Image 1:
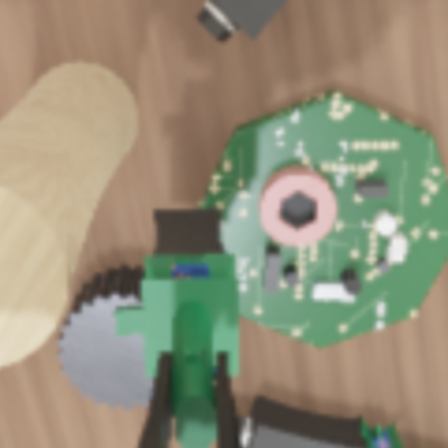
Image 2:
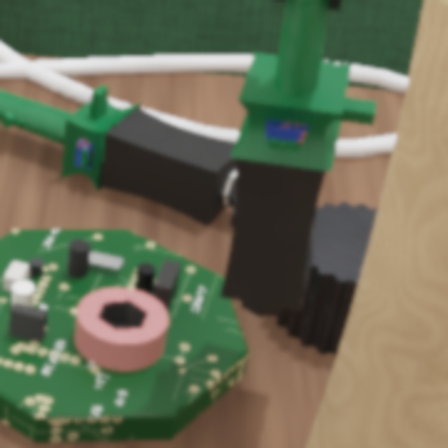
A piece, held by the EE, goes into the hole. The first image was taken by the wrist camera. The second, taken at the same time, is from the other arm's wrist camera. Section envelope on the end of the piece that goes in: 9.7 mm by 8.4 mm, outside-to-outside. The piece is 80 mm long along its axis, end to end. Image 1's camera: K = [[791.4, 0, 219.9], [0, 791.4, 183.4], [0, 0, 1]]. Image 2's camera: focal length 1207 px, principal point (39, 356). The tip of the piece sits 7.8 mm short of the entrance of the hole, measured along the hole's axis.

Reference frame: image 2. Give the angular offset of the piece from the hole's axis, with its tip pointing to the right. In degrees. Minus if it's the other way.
+3
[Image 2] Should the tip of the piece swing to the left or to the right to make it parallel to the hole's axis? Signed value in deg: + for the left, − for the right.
+3
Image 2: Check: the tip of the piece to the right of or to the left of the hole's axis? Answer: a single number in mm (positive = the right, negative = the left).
+28
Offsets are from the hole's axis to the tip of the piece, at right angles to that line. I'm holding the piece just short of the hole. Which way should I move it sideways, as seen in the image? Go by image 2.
Left.
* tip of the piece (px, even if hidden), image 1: (187, 233)
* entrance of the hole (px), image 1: (298, 210)
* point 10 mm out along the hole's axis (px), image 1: (301, 224)
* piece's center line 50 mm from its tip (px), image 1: (191, 330)
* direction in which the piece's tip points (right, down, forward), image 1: [-0.05, -0.30, 0.95]
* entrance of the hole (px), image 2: (122, 315)
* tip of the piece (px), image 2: (262, 304)
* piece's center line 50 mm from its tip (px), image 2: (296, 77)
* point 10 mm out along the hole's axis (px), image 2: (127, 276)
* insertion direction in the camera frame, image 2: [-0.06, 0.77, 0.64]
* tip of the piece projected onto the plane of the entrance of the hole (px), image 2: (256, 334)
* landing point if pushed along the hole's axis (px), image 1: (189, 222)
